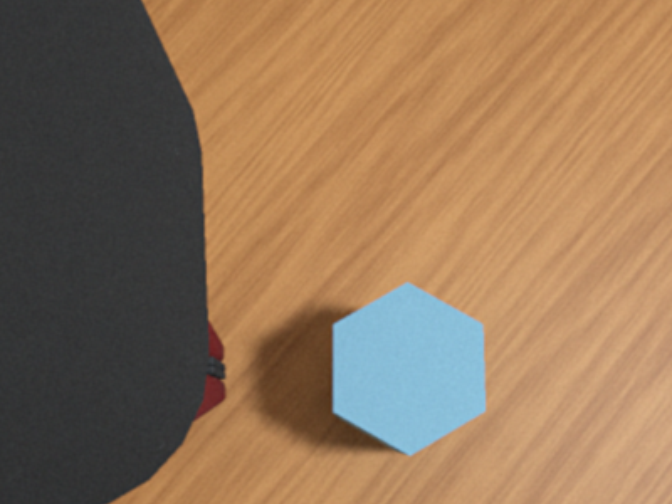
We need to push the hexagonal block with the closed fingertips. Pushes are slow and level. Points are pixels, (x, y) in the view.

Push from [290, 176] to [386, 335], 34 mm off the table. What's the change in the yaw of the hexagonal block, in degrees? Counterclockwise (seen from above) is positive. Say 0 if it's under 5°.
0

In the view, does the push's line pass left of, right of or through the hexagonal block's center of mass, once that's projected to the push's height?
Through it

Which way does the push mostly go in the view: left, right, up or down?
down
